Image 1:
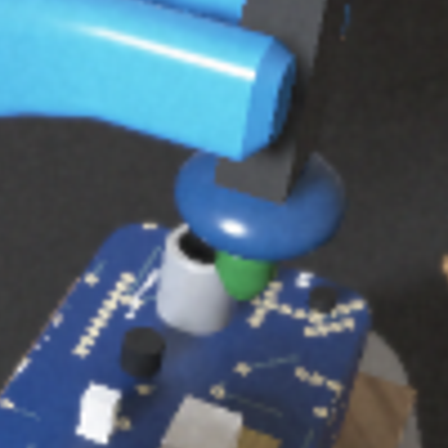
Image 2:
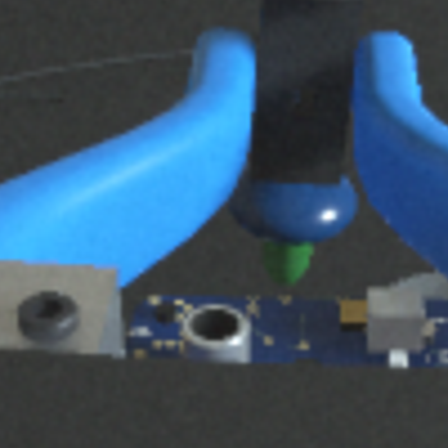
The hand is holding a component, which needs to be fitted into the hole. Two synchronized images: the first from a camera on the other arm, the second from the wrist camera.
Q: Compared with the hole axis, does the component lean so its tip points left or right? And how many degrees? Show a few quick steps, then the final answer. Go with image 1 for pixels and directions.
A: Tip at (242, 288)
30 mm back along its center line: (281, 83)
If it were straight, that would be at (288, 75)
The difference has a component of 5.1 px left
At about 9.59 px/mm, that's 5.1 / 9.59 = 0.5 mm
Its tail end leans asin(0.5 / 30) = 1° that way, so its tip points right
Answer: Right, 1°
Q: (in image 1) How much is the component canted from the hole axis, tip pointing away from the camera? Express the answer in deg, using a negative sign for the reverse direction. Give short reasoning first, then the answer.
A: If it were straight, the component would be seen about 51° from end-on
It's seen about 48° from end-on
Its tail end leans 51 - 48 = 3° closer to the camera, so its tip points farther from the camera
Answer: 3
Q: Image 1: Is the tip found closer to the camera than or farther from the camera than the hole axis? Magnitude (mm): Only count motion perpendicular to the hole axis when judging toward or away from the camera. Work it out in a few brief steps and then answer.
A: Image 1: tip at (242, 288), hole at (207, 245)
Image 2: tip at (283, 277), hole at (214, 324)
Let g be the gap along the axis, d the offset away from image 1's camera, and s the offset to the right in image 1
s ≈ 5.2 mm
In image 1 it looks -4.3 mm out along the axis: 0.79 g + 0.61 d - 0.01 s = -4.3
In image 2 it looks 10.6 mm across the axis (right is positive): -0.99 d - 0.15 s = 10.6
Solving: g = 3.5 mm, d = -11.5 mm
Answer: Closer, 11.5 mm
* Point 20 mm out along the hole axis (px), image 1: (232, 114)
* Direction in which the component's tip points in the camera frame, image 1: [0.01, 0.74, 0.68]
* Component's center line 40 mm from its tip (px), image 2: (307, 38)
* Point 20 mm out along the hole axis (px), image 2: (213, 212)
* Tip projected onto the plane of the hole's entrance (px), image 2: (283, 295)
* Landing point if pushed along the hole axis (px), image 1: (237, 311)
